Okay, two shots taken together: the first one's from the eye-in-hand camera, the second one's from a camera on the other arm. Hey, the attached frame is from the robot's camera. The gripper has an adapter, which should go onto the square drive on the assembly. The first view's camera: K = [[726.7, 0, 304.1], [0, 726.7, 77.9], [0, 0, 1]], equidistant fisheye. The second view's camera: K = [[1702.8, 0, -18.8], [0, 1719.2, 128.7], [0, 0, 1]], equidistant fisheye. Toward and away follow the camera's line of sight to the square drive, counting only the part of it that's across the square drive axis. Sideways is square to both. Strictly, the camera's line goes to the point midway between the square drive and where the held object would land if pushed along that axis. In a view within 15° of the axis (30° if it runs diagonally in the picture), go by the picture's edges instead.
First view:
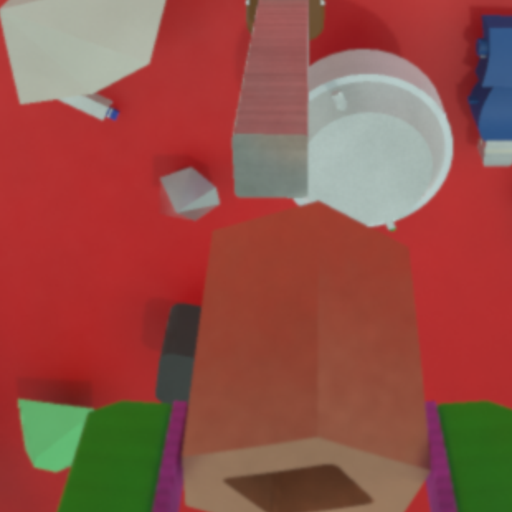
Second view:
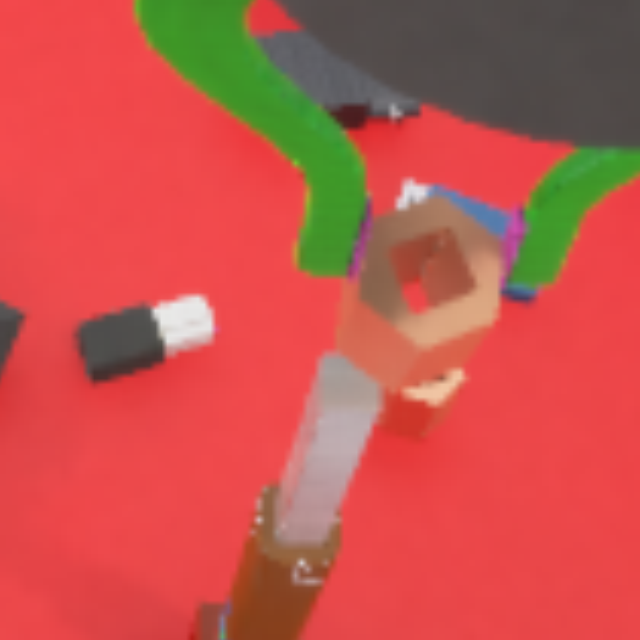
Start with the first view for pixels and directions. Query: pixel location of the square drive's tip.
[270, 166]
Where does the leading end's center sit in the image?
[305, 272]
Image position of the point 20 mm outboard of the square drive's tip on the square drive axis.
[262, 268]
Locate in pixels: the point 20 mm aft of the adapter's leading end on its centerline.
[301, 449]
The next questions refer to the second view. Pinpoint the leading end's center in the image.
[401, 323]
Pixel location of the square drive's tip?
[350, 382]
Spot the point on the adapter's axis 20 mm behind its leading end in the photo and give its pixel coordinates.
[426, 279]
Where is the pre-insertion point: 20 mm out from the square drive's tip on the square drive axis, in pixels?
[371, 323]
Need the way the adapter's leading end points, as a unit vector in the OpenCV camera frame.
[0.06, 0.40, 0.92]
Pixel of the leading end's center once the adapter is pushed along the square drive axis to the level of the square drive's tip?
[378, 383]
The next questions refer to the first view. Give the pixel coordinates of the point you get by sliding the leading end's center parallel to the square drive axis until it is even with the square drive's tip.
[306, 166]
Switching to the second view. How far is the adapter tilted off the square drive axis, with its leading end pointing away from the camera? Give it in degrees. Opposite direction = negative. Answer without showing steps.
10
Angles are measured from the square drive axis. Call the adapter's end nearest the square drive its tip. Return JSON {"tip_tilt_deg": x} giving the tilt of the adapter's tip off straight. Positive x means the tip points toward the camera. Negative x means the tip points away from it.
{"tip_tilt_deg": -10}
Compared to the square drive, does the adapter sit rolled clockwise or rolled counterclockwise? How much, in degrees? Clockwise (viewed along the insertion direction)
Counterclockwise, 24°
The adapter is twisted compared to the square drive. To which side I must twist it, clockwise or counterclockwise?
Clockwise
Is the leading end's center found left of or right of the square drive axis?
Right
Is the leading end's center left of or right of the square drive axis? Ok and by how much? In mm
Right, 4 mm
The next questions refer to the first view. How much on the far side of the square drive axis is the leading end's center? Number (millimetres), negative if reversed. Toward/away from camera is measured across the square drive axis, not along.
0
